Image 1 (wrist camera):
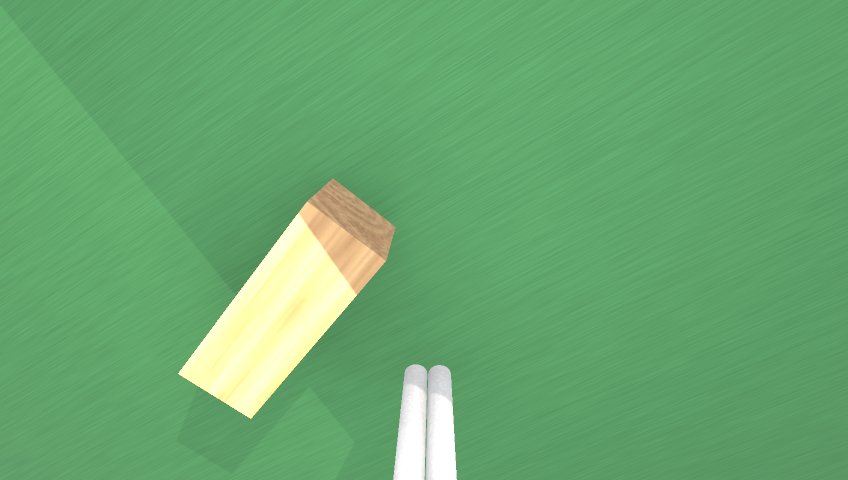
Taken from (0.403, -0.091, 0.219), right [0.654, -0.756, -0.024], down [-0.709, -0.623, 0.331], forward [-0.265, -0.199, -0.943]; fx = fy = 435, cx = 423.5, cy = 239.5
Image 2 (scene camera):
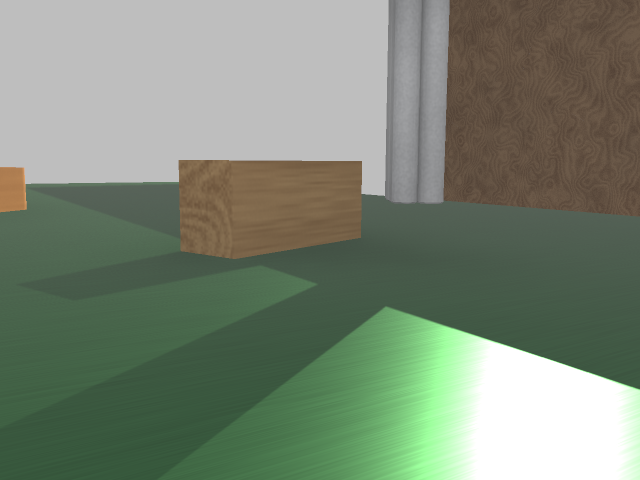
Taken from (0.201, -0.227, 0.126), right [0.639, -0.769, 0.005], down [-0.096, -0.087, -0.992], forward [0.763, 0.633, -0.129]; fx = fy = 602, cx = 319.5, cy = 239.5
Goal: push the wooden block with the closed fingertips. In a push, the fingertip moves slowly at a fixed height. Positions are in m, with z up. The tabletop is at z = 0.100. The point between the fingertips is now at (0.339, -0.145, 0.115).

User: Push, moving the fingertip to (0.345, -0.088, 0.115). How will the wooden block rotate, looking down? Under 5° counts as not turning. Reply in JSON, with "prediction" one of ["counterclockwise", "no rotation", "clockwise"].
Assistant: {"prediction": "counterclockwise"}

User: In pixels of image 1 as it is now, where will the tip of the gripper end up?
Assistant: (278, 258)
